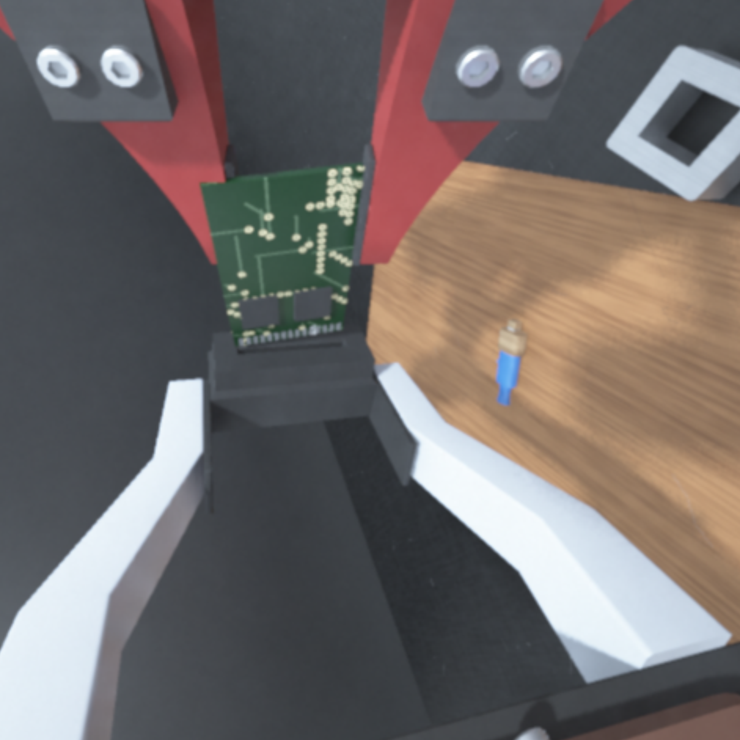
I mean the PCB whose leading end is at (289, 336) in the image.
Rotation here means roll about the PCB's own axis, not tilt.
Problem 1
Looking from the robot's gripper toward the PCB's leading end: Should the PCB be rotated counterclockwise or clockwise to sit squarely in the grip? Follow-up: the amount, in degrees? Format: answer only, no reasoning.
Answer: clockwise, 10.4°
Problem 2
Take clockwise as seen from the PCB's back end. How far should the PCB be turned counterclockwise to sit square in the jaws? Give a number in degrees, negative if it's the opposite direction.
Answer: -10.4
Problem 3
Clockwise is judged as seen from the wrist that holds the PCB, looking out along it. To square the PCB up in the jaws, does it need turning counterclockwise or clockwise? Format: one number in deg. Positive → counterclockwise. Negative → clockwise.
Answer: -10.4
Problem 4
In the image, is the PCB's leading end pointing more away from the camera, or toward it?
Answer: away
